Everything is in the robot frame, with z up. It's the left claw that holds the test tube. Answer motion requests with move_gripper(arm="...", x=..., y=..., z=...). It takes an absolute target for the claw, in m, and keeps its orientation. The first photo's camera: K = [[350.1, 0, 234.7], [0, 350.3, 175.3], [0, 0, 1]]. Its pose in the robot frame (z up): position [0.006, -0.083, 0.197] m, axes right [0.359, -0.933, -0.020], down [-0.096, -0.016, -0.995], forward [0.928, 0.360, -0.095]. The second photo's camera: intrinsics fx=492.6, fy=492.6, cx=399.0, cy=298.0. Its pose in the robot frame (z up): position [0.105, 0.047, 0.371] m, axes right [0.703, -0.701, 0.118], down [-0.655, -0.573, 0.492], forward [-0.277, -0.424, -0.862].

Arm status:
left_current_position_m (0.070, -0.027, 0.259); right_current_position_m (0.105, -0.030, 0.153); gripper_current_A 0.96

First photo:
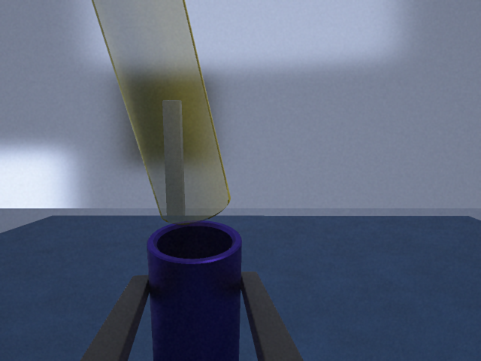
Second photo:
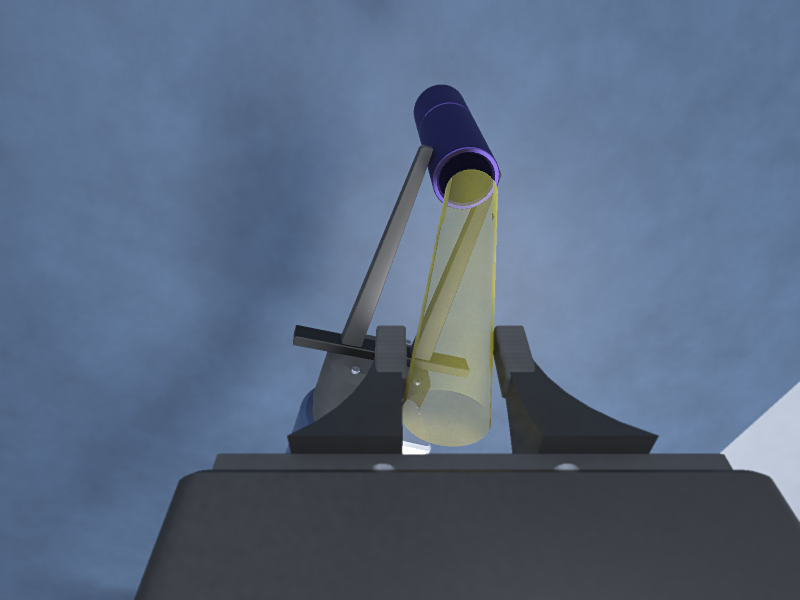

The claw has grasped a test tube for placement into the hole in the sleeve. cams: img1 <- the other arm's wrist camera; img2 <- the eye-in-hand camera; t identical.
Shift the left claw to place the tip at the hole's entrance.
move_gripper(arm="left", x=0.072, y=-0.025, z=0.249)

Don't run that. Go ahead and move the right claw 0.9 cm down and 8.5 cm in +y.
move_gripper(arm="right", x=0.105, y=0.055, z=0.144)
